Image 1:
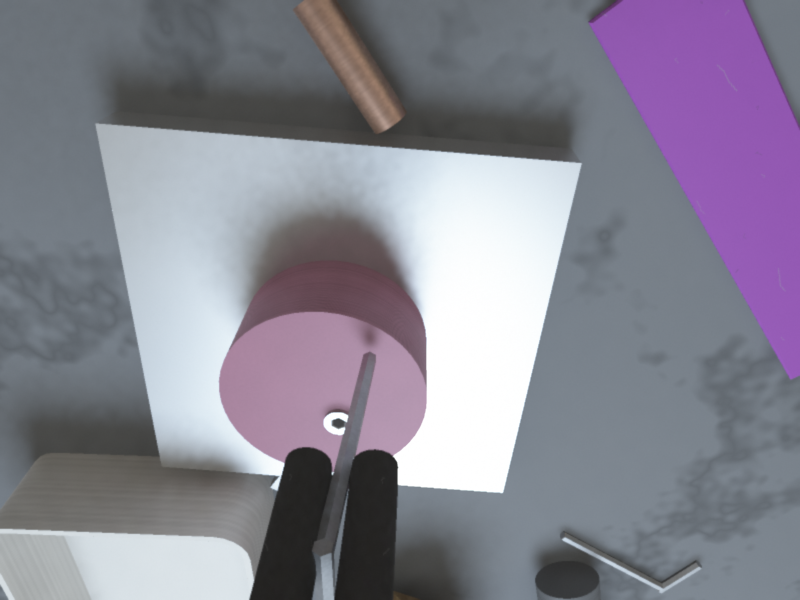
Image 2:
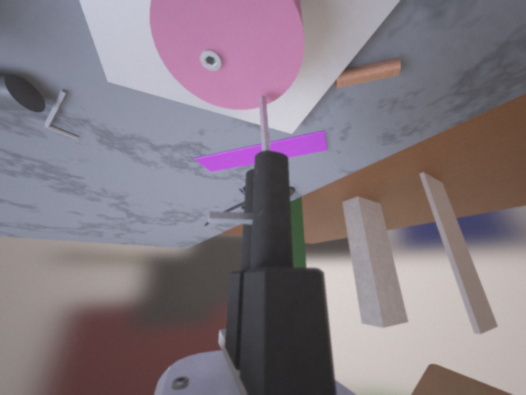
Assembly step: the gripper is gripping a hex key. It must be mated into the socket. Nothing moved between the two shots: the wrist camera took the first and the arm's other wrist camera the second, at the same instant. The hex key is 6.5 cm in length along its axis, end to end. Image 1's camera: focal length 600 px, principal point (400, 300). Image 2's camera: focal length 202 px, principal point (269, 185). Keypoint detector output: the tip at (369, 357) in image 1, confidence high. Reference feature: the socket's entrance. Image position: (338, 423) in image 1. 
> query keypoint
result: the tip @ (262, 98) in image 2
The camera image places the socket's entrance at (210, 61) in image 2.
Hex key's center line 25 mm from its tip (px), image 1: (355, 416)
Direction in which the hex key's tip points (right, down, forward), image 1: [0.09, -0.48, 0.87]
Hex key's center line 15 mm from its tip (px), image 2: (264, 120)
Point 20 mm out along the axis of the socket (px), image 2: (204, 95)
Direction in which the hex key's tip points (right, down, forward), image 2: [-0.07, -0.89, 0.44]
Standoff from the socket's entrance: 1.5 mm
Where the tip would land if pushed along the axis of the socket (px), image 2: (262, 95)
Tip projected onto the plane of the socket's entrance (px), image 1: (370, 353)

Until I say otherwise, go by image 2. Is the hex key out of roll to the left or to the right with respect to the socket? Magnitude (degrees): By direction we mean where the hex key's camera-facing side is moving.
3 degrees left

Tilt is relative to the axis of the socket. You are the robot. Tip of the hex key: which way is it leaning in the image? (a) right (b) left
b

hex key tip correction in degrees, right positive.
3

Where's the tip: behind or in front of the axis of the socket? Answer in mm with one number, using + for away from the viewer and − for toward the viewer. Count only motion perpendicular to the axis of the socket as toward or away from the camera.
13.2

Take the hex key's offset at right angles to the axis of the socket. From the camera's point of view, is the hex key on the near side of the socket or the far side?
The far side.

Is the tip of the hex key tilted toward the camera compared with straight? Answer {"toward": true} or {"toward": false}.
{"toward": false}

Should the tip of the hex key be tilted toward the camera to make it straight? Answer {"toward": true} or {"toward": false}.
{"toward": true}
